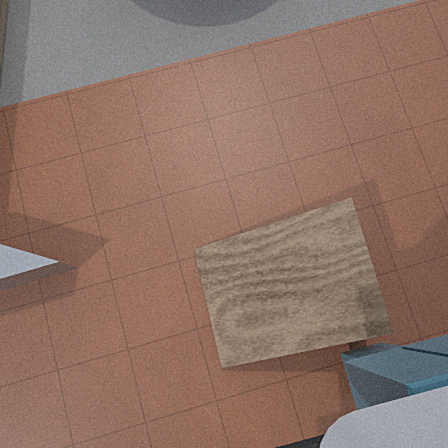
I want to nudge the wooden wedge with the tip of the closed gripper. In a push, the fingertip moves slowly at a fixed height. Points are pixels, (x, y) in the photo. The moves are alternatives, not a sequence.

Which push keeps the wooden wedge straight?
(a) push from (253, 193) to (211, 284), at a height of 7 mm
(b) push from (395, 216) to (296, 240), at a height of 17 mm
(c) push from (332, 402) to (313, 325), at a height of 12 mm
(c)

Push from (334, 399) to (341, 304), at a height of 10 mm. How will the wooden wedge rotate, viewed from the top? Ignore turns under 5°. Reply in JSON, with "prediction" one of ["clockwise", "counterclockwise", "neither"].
{"prediction": "counterclockwise"}

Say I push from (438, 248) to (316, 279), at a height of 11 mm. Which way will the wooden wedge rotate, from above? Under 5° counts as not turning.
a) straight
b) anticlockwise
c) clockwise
a

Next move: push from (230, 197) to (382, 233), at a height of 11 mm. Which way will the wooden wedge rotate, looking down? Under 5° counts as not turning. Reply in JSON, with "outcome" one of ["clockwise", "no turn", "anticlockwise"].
{"outcome": "clockwise"}

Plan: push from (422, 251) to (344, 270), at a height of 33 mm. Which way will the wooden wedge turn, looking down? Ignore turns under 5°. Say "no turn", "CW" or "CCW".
no turn

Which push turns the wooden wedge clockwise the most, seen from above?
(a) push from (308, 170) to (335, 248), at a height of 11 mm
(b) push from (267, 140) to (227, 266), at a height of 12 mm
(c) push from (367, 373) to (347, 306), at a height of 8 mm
(a)
